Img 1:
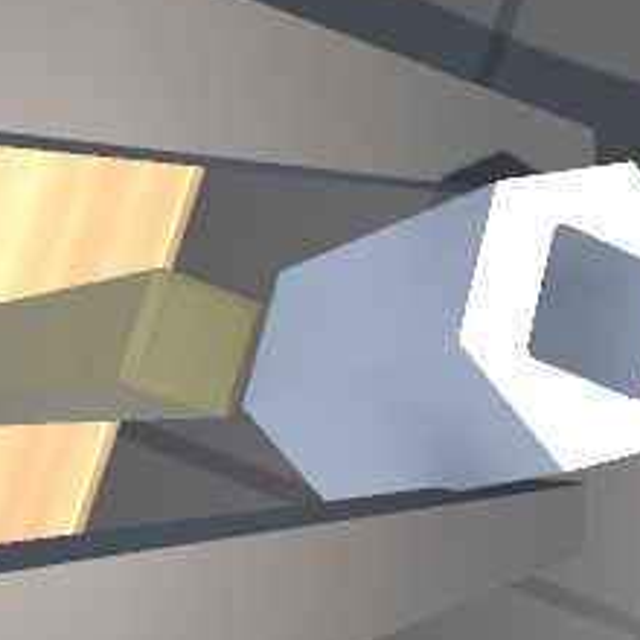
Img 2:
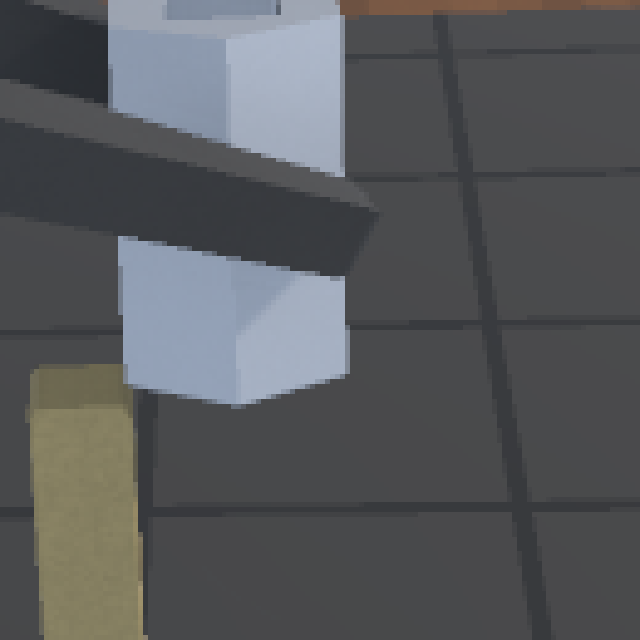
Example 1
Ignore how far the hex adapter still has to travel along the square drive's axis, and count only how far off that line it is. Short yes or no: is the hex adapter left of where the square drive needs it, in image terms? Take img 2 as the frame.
No
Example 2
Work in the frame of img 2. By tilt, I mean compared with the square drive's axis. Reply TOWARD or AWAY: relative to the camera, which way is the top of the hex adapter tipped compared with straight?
AWAY
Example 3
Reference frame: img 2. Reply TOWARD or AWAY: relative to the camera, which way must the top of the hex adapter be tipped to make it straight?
TOWARD
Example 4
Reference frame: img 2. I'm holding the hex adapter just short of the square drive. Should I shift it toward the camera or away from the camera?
I should shift it toward the camera.
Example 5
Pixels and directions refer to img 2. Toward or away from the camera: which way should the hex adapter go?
Toward the camera
